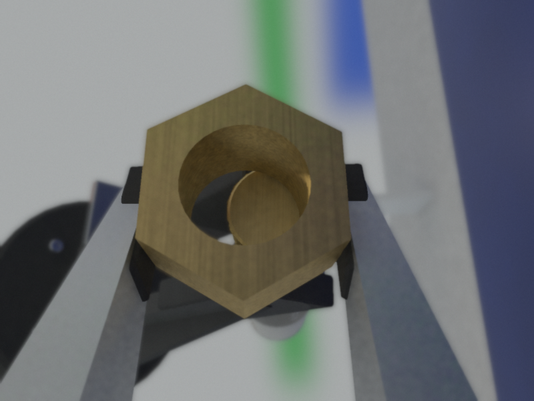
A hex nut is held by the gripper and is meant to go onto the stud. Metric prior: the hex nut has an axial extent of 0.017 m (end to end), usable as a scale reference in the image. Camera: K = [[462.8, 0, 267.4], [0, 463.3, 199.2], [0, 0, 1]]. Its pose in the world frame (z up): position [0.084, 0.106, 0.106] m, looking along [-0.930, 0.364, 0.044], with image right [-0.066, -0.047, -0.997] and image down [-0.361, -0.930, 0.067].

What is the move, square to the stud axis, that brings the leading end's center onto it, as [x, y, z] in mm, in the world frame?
[-0.3, 2.3, -6.0]
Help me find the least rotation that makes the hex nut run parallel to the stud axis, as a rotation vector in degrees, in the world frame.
[0, -3, -1]
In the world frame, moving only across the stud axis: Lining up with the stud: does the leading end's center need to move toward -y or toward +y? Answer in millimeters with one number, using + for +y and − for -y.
2.3
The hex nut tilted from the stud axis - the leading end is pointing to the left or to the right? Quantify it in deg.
Left, 3 degrees
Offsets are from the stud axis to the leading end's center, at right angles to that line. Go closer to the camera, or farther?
Farther.
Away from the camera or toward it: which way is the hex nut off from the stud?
toward
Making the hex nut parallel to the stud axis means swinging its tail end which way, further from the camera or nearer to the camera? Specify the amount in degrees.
Nearer, 1 degree
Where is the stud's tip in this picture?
(276, 208)
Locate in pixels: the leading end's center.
(245, 219)
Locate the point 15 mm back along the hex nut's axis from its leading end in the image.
(244, 186)
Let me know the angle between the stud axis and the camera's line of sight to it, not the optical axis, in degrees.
20 degrees
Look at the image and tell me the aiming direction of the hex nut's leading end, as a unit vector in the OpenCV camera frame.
[-0.04, 0.39, 0.92]
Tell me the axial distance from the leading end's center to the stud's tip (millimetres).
1.2 mm
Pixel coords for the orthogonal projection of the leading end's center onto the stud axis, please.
(276, 206)
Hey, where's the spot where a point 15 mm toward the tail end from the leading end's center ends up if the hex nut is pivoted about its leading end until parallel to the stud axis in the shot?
(239, 188)
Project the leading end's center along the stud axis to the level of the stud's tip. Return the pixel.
(245, 221)
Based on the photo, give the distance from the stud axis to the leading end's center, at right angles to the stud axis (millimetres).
6.4 mm
